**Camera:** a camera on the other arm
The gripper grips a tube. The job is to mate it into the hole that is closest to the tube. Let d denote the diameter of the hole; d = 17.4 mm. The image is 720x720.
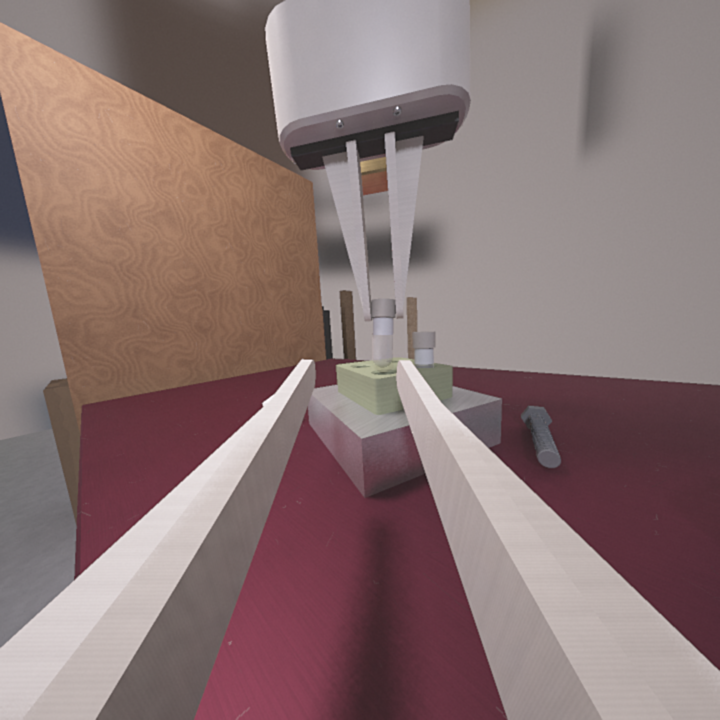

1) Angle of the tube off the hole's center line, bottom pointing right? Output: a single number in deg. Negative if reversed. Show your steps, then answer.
Bottom at [382, 367]
30 mm back along its center line: [383, 327]
If it were straight, that would be at [380, 327]
The difference has a component of 2.5 px right
At about 1.35 px/mm, that's 2.5 / 1.35 = 1.9 mm
Its top leans asin(1.9 / 30) = 4° that way, so its bottom points left
Answer: -4
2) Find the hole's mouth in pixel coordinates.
[384, 372]
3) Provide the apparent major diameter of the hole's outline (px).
23
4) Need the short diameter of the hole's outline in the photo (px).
4
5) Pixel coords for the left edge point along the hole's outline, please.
[373, 372]
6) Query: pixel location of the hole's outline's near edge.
[384, 374]
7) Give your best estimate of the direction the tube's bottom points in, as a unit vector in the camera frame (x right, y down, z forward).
[-0.01, 1.00, 0.09]
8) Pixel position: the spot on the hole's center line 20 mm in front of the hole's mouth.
[383, 345]
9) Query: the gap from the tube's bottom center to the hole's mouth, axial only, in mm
3.6
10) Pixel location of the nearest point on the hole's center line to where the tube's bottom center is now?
[384, 367]
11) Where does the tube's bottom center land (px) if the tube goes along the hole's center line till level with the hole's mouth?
[382, 371]
